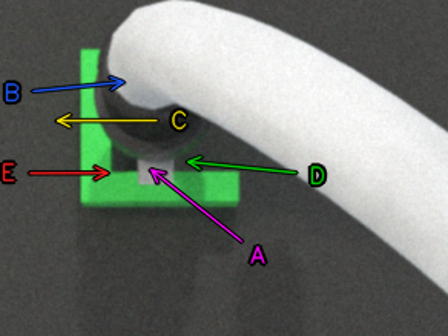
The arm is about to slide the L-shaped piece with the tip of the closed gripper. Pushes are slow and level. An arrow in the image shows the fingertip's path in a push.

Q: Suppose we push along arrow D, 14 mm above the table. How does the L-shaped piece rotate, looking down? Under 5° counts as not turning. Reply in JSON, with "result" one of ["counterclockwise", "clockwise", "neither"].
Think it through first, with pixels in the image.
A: The push goes from [295, 172] to [188, 161].
In the image, it goes mostly left.
The center of mass is at [132, 156].
The push's line passes through the center of mass.
Pushing left, through the center of mass, slides it with almost no turn.
Answer: {"result": "neither"}
